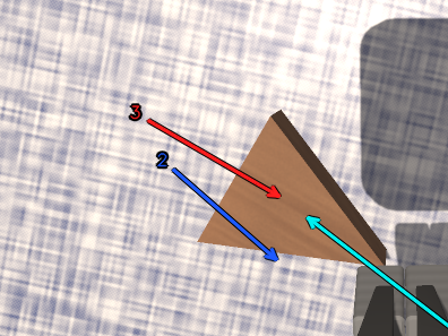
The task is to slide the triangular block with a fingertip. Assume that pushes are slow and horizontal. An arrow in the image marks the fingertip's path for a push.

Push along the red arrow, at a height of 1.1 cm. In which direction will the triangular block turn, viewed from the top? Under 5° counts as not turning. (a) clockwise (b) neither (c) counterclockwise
b
